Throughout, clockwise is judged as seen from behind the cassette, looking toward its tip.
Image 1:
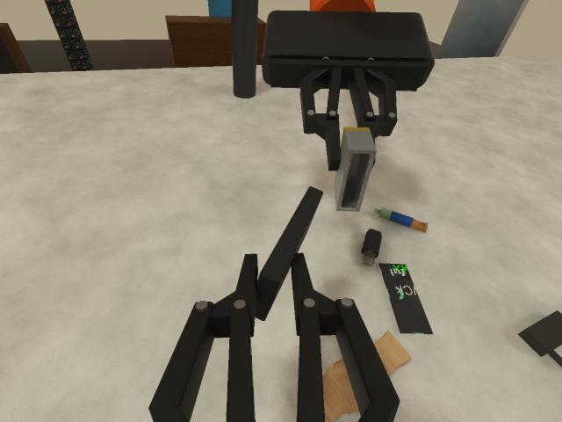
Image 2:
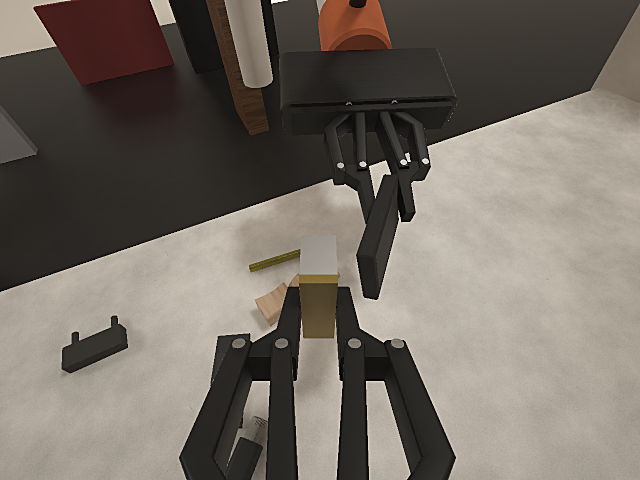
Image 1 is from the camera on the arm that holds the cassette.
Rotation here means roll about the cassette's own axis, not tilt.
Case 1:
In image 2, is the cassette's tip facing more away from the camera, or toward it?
toward
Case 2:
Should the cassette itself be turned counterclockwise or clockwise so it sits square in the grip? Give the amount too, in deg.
12° counterclockwise
